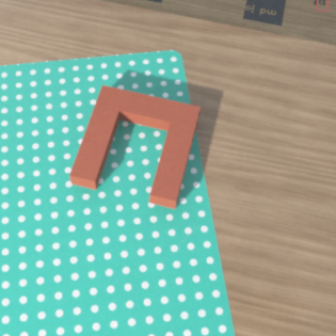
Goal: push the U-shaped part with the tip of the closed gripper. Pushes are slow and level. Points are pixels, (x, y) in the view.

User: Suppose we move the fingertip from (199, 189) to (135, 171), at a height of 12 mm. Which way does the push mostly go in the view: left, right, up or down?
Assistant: left

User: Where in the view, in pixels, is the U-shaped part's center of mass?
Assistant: (139, 137)

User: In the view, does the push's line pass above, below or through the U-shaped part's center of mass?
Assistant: Below it

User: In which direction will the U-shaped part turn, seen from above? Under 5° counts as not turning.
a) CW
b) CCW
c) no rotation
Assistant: a
